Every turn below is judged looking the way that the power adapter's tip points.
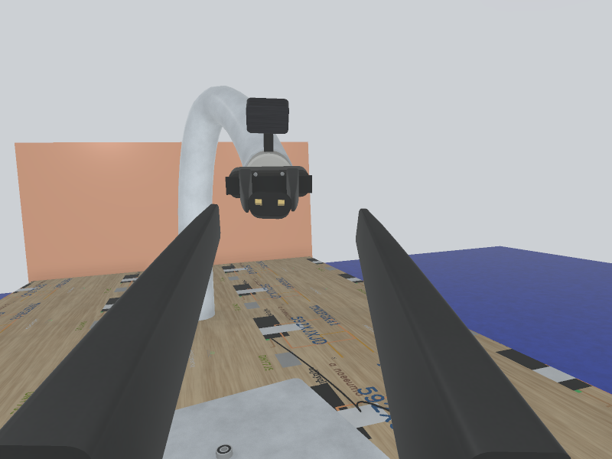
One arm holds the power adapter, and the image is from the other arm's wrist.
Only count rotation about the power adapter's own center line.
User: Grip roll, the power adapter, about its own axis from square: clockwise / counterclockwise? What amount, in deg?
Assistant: counterclockwise, 3°
